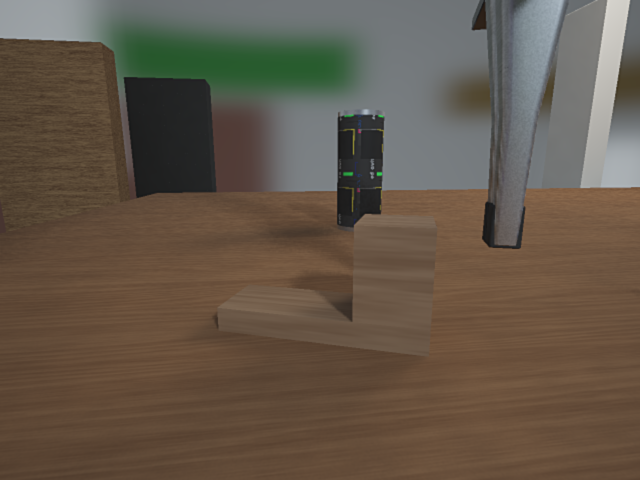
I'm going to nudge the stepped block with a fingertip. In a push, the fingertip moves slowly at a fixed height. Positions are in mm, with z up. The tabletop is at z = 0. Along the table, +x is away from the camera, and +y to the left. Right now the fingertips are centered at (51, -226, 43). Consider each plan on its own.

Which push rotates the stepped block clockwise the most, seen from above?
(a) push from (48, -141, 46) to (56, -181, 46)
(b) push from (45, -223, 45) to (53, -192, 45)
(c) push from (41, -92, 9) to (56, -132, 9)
(c)

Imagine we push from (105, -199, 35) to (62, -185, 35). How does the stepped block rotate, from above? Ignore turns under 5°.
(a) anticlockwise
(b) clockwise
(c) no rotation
b

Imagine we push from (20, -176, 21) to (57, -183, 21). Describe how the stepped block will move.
It slides, and turns counterclockwise by about 25° (seen from above).

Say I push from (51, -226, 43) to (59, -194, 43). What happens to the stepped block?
It slides along with almost no turn.

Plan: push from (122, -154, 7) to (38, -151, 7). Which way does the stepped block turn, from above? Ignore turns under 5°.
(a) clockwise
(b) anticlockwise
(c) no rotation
b

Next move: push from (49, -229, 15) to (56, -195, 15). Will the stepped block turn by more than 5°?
No.

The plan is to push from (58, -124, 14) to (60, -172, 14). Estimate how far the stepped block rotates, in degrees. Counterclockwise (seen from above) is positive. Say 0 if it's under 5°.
0

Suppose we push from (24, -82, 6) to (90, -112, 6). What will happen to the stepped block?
It slides, and turns clockwise by about 30° (seen from above).
